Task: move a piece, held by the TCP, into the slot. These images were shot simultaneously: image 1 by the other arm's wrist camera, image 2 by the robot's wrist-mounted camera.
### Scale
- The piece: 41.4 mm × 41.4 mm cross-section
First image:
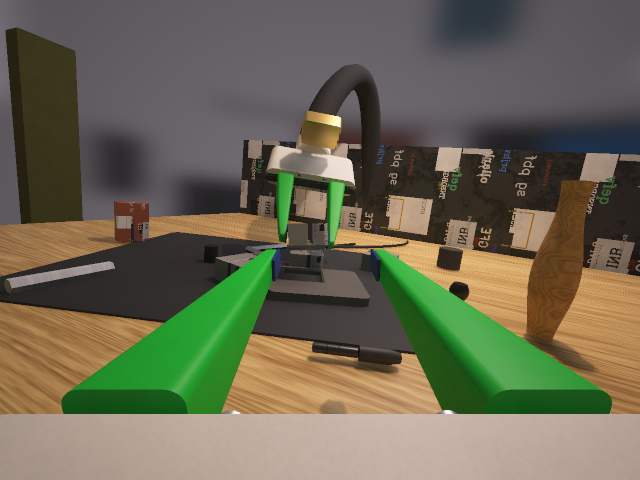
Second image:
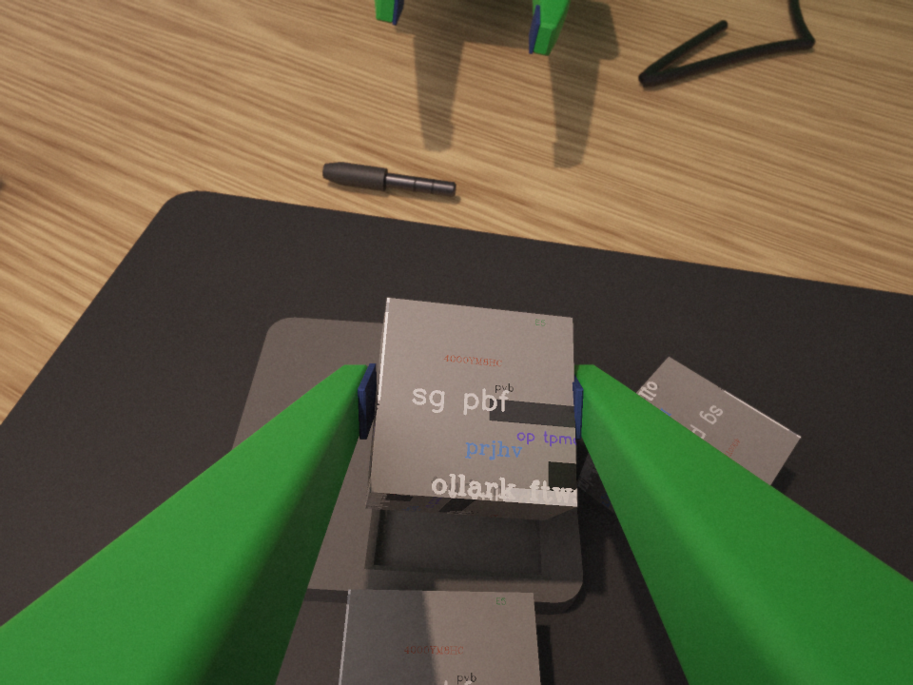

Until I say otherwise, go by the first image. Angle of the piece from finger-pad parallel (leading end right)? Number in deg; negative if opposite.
9
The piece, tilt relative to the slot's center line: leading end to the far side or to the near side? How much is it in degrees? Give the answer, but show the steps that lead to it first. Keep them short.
If it were straight, the piece would be seen about 78° from end-on
It's seen about 97° from end-on
Its rear end leans 97 - 78 = 19° to the far side, so its leading end points to the near side
=> 19° to the near side
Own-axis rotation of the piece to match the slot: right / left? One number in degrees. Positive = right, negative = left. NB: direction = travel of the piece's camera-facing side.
-2
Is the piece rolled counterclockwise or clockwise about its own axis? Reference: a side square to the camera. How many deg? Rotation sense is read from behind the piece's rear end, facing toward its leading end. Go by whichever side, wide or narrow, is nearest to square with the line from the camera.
3° counterclockwise
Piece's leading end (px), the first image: (307, 247)
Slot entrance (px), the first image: (302, 274)
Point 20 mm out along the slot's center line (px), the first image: (304, 257)
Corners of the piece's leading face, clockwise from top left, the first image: (288, 245), (328, 244), (323, 249), (288, 250)
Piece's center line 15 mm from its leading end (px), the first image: (306, 234)
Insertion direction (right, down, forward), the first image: [-0.10, 0.98, 0.18]
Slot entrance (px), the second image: (461, 490)
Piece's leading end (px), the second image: (460, 426)
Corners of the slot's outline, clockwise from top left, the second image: (390, 420), (535, 429), (543, 571), (373, 561)
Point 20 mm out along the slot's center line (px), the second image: (466, 451)
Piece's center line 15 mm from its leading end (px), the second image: (471, 409)
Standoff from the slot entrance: 30.7 mm
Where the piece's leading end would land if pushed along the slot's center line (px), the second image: (452, 489)
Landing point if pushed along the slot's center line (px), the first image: (304, 274)
